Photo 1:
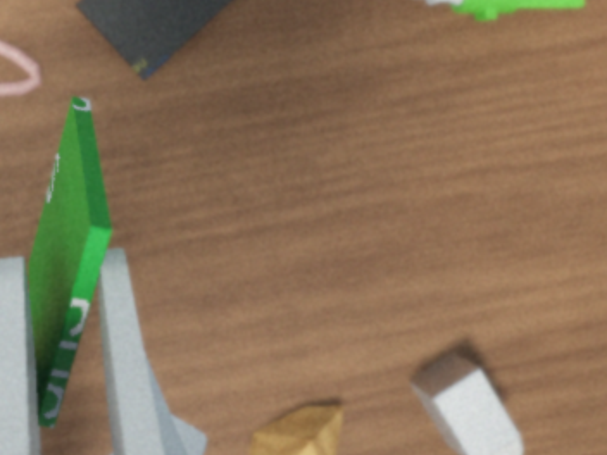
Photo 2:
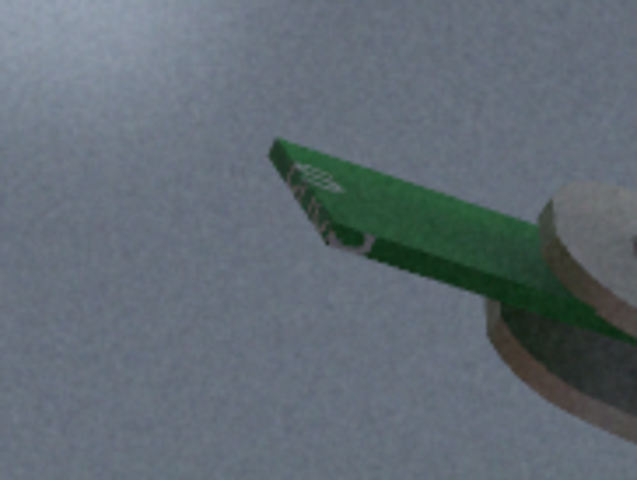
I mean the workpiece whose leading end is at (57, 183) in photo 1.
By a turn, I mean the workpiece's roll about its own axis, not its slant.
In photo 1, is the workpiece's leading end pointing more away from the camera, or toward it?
Away
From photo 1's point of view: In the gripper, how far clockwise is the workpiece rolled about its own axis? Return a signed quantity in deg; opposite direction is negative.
17.3
